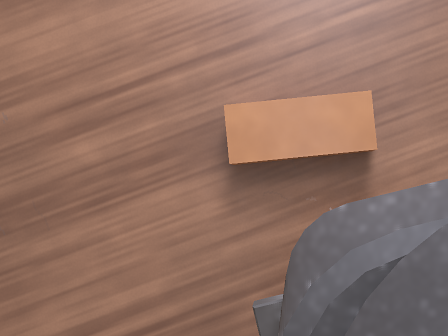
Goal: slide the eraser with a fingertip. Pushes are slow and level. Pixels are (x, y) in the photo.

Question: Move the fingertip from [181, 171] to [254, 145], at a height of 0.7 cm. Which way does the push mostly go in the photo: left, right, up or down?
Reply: right

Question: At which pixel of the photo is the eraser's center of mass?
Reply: [300, 128]

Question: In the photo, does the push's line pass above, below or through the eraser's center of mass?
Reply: Through it

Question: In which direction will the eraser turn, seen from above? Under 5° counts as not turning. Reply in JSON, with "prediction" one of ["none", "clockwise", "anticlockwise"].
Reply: {"prediction": "none"}
